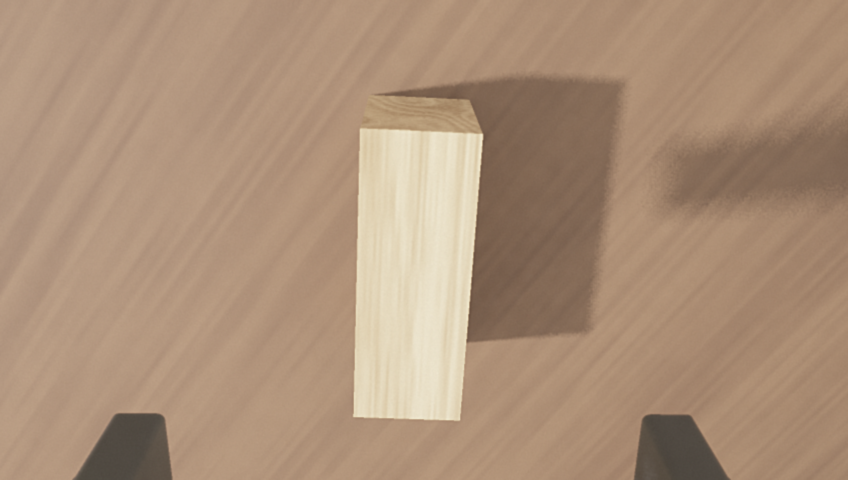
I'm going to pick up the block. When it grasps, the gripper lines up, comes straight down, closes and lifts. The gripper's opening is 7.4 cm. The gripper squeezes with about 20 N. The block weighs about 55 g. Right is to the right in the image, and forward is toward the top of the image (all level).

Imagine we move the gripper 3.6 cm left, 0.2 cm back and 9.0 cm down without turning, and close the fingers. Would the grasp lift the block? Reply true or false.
false
